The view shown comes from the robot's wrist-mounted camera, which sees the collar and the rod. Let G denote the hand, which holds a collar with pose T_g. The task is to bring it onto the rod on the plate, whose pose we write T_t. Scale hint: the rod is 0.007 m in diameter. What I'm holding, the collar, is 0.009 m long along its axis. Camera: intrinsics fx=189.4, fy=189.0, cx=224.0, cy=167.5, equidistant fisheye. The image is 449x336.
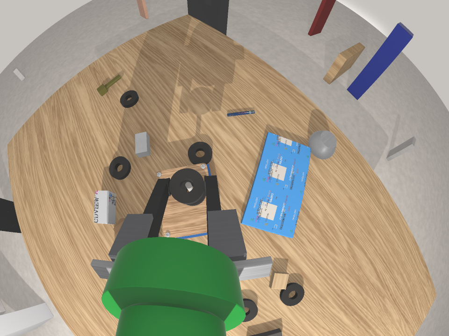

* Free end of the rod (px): [188, 184]
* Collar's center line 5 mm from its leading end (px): [187, 186]
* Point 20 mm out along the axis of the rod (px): [185, 180]
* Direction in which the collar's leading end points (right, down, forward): [-0.05, 0.31, 0.95]
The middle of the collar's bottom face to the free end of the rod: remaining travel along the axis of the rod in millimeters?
Can't tell exactly from this far: about 0 to 17 mm. A closer look would settle it.
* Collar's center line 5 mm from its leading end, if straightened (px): [187, 186]
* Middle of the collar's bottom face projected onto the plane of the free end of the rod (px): [188, 187]
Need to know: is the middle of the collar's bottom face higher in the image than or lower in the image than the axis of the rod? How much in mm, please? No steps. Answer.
Lower, 4 mm
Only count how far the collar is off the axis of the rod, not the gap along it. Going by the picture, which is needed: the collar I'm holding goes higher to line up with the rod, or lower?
higher
